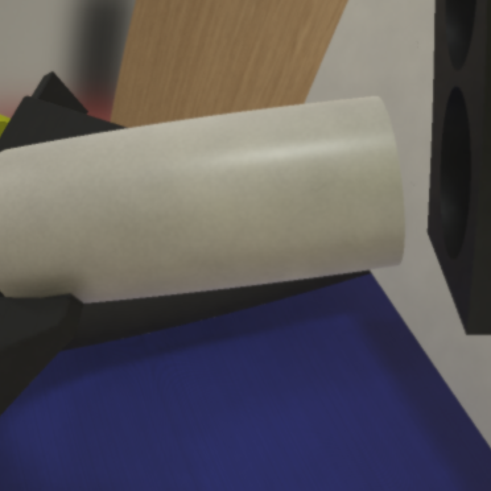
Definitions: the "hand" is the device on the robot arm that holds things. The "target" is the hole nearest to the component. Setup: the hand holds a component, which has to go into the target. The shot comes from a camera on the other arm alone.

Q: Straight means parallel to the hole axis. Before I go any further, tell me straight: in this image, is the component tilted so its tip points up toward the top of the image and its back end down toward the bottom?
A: Yes
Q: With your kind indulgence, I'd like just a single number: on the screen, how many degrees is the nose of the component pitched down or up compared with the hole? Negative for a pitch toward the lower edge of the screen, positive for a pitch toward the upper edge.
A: +8°
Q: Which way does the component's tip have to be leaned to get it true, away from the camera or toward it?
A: Toward
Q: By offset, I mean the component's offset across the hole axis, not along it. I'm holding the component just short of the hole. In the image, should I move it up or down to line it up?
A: up
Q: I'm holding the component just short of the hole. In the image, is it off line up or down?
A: down
